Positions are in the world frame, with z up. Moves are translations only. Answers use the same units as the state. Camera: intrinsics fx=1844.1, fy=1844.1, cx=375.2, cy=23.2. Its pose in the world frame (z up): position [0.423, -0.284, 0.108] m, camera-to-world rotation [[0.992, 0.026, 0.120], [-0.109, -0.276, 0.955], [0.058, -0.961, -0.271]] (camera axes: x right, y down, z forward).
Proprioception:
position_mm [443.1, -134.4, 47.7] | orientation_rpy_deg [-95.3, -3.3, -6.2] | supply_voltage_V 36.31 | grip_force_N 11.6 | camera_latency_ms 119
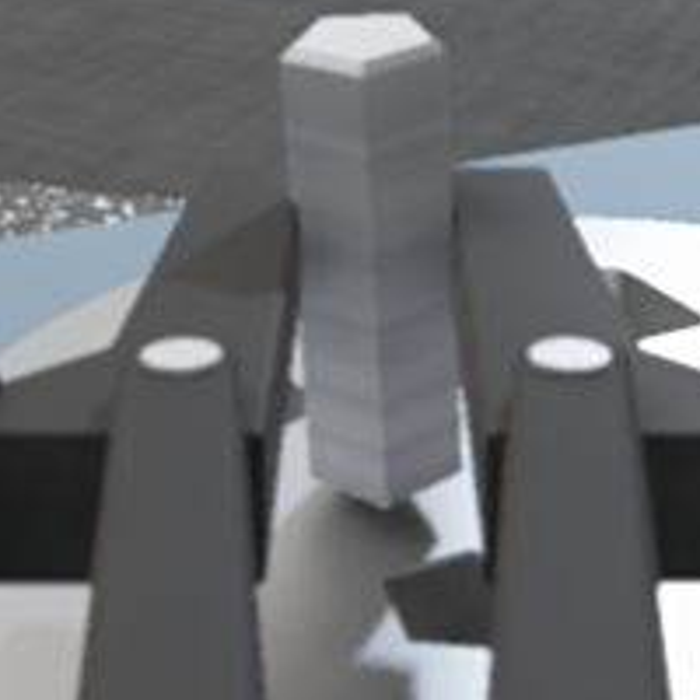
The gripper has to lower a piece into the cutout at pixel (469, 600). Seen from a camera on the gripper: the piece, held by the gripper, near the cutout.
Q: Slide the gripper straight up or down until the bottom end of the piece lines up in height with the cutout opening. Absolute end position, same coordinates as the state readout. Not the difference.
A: [443.1, -134.4, 45.7]
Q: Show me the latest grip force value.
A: 11.6 N
